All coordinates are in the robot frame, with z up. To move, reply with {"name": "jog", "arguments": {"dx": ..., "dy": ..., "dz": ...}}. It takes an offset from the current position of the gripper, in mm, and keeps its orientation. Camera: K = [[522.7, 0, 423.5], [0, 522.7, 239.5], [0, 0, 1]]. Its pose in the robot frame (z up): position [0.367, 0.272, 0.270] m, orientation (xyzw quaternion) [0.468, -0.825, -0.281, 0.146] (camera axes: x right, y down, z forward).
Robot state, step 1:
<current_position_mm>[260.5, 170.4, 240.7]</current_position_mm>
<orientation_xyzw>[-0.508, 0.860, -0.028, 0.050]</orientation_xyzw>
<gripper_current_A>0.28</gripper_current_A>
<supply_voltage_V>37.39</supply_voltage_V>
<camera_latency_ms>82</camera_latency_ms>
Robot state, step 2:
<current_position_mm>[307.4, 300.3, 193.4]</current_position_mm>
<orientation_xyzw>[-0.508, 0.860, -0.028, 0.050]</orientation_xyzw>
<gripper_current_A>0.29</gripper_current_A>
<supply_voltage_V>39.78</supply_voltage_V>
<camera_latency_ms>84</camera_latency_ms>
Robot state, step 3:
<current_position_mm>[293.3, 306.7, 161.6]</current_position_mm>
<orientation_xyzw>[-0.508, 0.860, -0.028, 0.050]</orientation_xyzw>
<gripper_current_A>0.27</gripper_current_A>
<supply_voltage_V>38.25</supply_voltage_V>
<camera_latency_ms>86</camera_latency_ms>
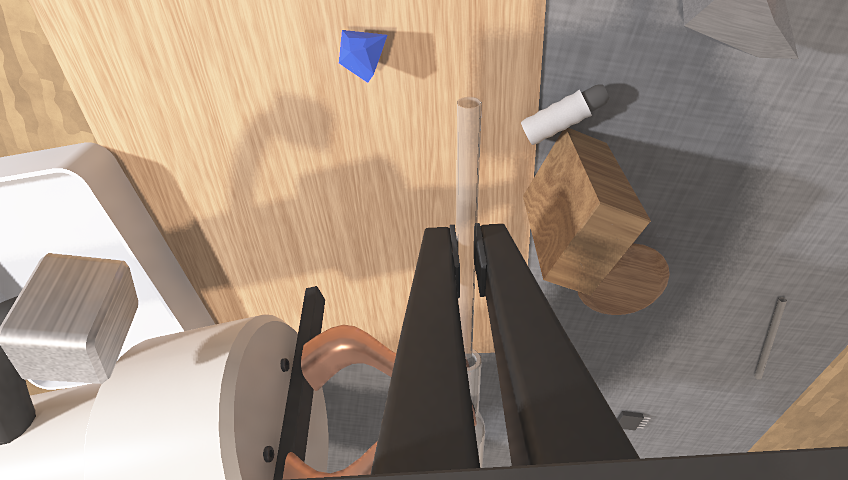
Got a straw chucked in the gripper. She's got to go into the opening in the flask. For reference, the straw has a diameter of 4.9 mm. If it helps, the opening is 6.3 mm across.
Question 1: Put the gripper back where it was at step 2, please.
{"name": "jog", "arguments": {"dx": 14.1, "dy": -6.4, "dz": 31.8}}

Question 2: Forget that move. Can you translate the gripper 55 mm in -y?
{"name": "jog", "arguments": {"dx": 0.0, "dy": -55.0, "dz": 0.0}}

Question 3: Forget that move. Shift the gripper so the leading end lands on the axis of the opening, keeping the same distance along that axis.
{"name": "jog", "arguments": {"dx": -0.2, "dy": -1.0, "dz": -3.3}}
